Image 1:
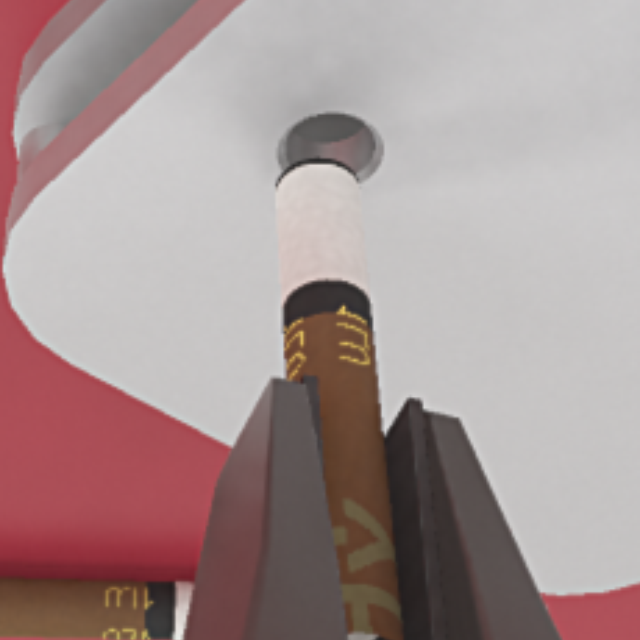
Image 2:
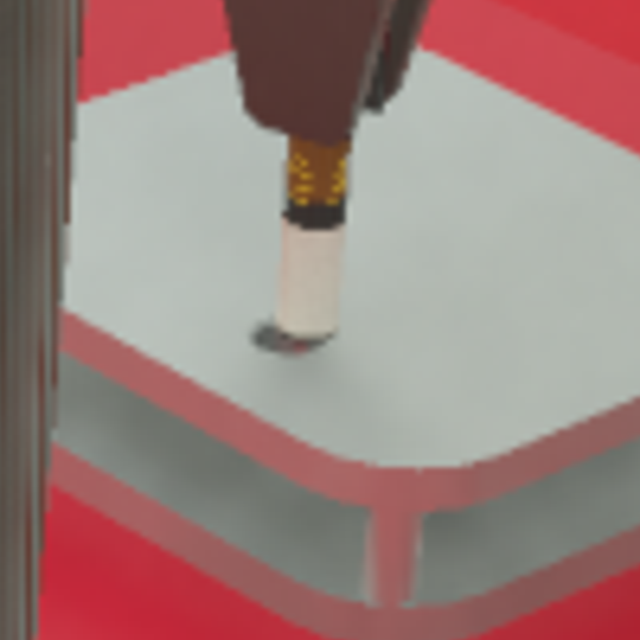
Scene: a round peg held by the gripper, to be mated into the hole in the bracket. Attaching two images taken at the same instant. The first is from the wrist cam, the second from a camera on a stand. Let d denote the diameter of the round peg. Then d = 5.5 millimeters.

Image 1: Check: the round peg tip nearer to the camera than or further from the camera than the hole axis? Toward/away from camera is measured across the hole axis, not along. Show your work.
Image 1: tip at [317, 189], hole at [330, 152]
Image 2: tip at [306, 328], hole at [285, 336]
Let g be the gap along the axis, d the offset away from image 1's camera, and s the offset to the right in image 1
s ≈ -1.0 mm
In image 1 it looks 2.3 mm out along the axis: 0.67 g + 0.74 d = 2.3
In image 2 it looks 1.9 mm across the axis (right is positive): 1.0 d - 0.02 s = 1.9
Solving: g = 1.4 mm, d = 1.9 mm
Answer: further
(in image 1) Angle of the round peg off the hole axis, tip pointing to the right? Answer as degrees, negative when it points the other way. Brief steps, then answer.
Tip at [317, 189]
30 mm back along its center line: [345, 556]
If it were straight, that would be at [343, 558]
The difference has a component of 2.1 px to the right
At about 17.95 px/mm, that's 2.1 / 17.95 = 0.1 mm
Its rear end leans asin(0.1 / 30) = 0° that way
Answer: 0
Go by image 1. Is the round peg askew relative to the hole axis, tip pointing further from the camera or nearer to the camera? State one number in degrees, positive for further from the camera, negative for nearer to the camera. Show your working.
If it were straight, the round peg would be seen about 43° from end-on
It's seen about 43° from end-on
Its rear end leans 43 - 43 = 0°
Answer: 0
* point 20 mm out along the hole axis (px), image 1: [348, 381]
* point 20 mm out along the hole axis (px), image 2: [300, 132]
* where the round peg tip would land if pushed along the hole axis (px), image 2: [305, 342]
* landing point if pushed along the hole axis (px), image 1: [316, 174]
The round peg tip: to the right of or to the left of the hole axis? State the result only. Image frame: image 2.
right
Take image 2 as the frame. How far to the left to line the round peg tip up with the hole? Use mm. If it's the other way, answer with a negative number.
1.9
